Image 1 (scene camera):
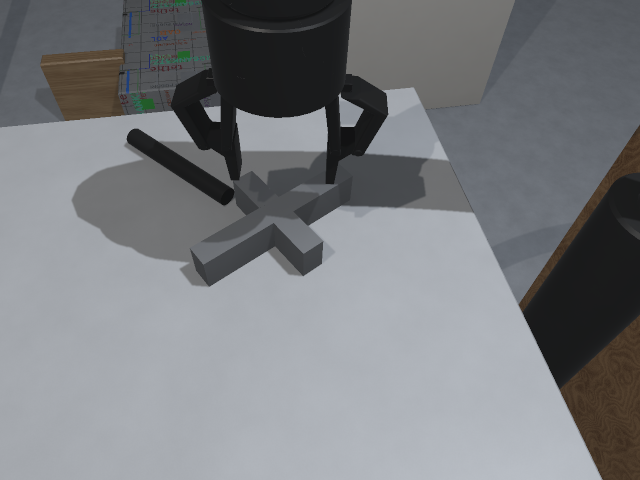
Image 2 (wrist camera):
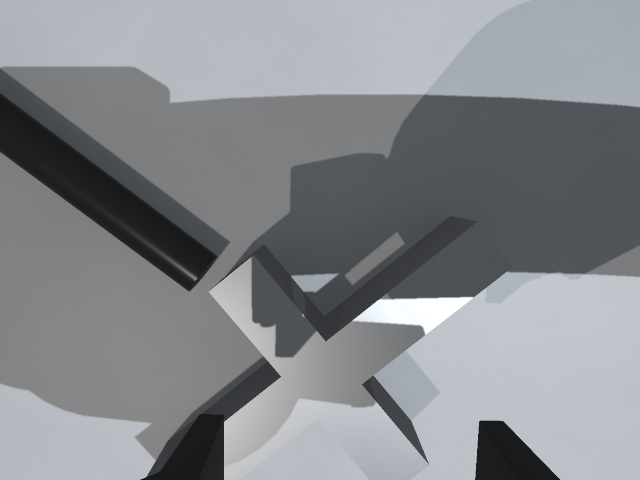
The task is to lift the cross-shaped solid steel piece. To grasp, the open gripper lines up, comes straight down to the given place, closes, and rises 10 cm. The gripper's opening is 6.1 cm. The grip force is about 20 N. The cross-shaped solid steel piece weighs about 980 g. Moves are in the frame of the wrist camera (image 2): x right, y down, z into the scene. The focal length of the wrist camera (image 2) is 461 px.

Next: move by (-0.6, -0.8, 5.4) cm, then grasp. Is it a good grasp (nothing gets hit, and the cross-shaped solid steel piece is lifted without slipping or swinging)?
Yes

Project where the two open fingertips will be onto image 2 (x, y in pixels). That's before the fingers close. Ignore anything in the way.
(237, 361) and (408, 365)

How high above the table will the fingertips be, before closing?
1.8 cm
